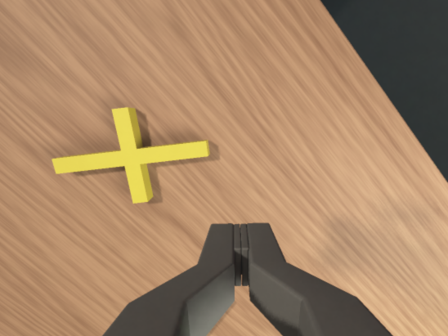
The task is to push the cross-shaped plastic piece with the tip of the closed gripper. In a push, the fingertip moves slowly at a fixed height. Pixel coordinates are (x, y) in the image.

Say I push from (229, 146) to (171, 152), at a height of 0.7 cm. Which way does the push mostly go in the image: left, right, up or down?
left

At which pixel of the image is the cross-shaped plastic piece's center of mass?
(134, 156)

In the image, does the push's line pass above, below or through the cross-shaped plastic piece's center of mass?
Through it

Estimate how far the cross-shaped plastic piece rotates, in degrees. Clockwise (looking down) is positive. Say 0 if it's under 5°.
0
